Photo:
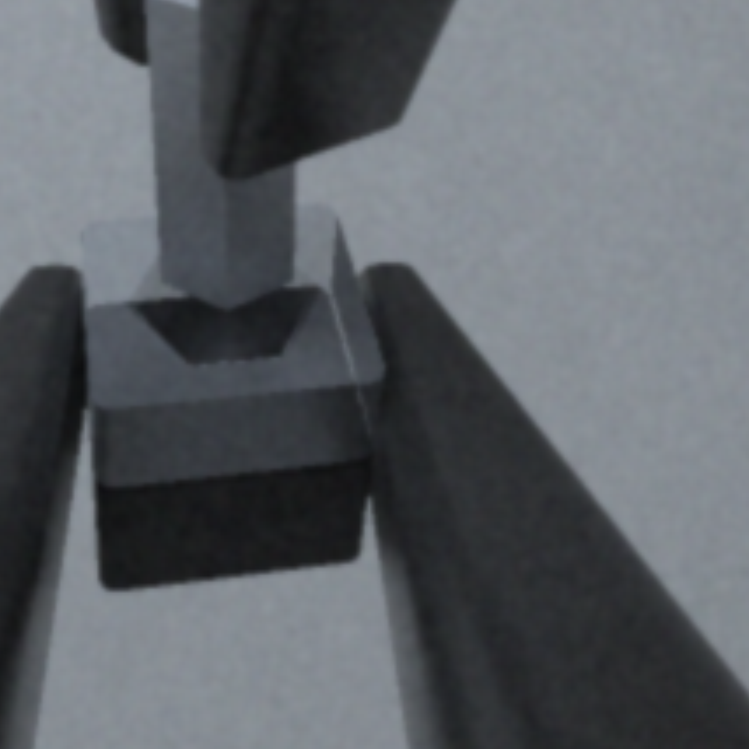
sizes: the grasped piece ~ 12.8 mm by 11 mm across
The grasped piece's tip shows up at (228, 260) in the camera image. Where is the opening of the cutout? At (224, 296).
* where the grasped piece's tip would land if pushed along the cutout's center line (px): (227, 271)

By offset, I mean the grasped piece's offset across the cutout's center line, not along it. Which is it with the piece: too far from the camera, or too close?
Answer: Too far from the camera, 3 mm.

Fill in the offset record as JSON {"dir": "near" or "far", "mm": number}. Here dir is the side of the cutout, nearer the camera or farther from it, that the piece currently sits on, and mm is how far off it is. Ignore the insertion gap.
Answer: {"dir": "far", "mm": 3}

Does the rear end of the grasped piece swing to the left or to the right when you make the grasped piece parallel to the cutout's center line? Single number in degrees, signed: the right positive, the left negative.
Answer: 2
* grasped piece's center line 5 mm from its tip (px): (227, 215)
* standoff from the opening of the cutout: 1 mm

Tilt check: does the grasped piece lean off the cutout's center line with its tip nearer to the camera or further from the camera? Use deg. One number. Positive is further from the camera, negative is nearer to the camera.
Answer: 0

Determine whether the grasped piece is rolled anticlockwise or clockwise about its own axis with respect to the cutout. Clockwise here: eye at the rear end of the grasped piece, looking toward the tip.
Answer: anticlockwise

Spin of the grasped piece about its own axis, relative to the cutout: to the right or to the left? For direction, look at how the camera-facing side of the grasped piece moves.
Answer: right
